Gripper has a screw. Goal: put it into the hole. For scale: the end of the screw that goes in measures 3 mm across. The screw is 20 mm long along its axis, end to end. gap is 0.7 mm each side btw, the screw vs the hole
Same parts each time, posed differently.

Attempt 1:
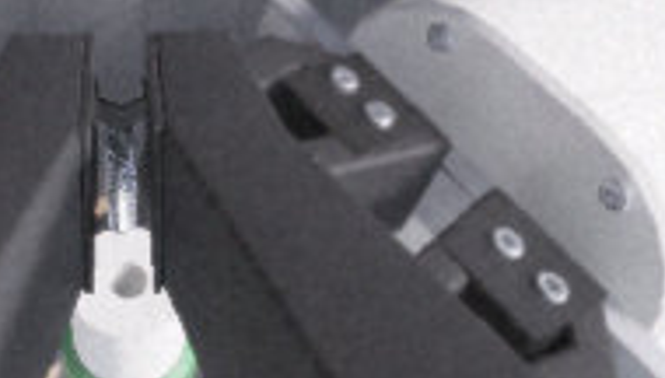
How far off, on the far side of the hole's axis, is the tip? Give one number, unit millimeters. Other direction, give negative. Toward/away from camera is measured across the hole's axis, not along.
1.7

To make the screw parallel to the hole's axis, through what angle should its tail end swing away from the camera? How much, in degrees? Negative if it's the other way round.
-8.1
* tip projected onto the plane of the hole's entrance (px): (122, 267)
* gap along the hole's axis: 9.4 mm

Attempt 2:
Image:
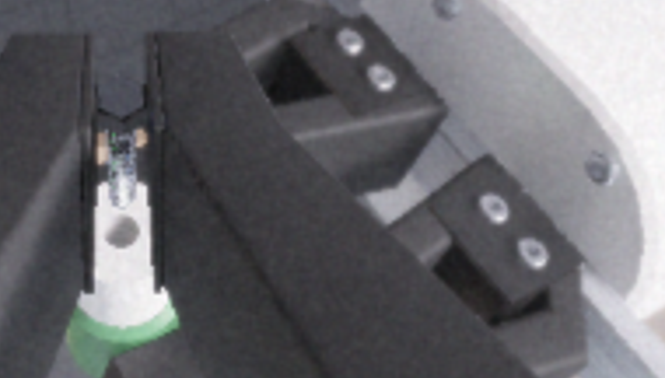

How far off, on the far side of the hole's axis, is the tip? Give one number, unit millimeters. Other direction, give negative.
-2.2

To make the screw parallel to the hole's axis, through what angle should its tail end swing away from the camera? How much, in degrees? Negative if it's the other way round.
0.0
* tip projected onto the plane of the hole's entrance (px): (123, 248)
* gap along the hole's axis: 12.8 mm

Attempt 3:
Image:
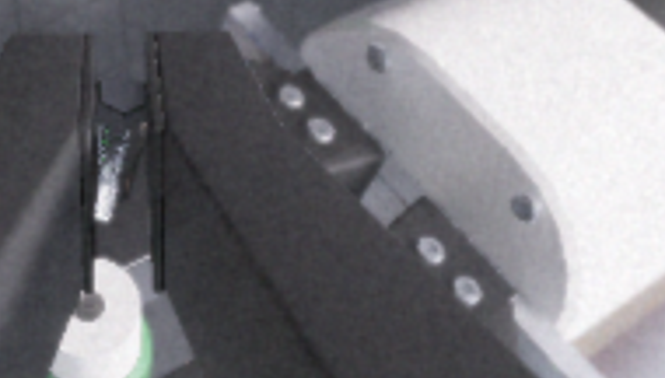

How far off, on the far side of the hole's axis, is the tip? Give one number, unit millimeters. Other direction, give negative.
-0.9

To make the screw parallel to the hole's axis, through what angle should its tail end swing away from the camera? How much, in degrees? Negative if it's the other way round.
-5.1
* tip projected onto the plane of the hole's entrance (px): (103, 311)
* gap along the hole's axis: 28.6 mm

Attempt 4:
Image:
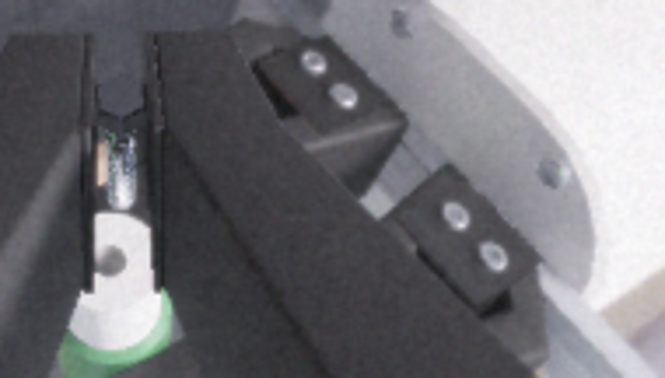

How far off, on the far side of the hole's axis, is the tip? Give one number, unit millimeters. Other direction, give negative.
-2.8

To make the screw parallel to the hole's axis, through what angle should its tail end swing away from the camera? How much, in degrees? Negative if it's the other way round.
0.0
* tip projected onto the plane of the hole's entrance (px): (122, 281)
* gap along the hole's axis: 22.5 mm

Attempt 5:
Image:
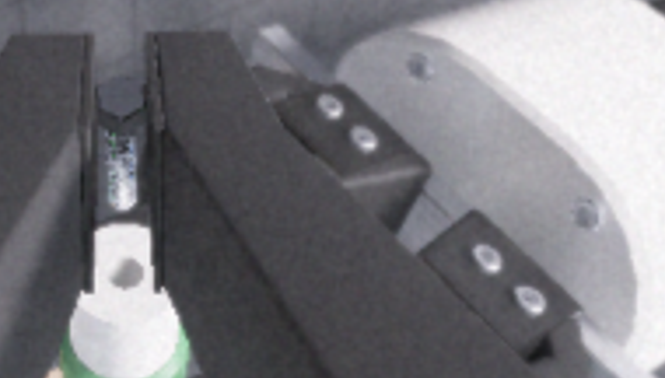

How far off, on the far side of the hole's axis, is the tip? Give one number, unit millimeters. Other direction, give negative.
0.9

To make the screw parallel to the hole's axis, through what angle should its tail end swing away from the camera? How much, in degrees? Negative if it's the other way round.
8.5
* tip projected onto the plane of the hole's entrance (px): (120, 266)
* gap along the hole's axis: 13.5 mm

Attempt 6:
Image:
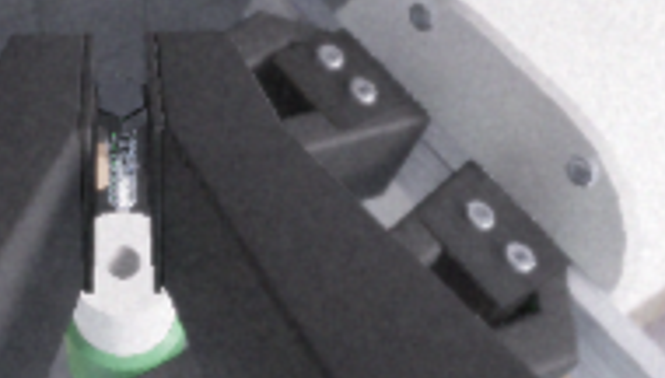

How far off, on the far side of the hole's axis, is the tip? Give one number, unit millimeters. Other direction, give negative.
0.0

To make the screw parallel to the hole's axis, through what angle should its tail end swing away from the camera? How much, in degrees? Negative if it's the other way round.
0.0
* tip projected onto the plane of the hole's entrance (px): (123, 262)
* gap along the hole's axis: 16.8 mm

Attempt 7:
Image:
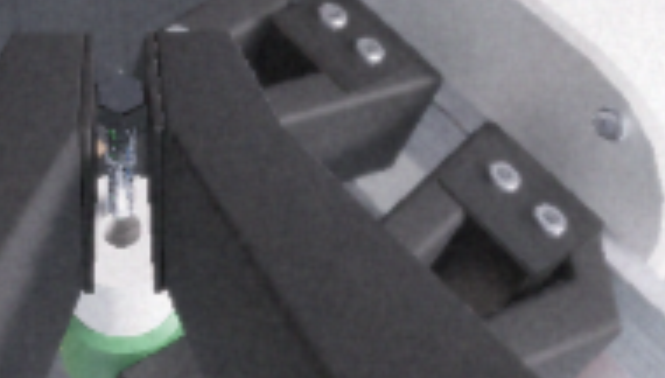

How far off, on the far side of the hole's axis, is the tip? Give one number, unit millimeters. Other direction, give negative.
2.0

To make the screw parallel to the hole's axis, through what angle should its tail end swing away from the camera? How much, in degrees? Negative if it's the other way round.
-3.0
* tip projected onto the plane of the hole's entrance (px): (120, 212)
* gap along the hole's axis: 1.1 mm
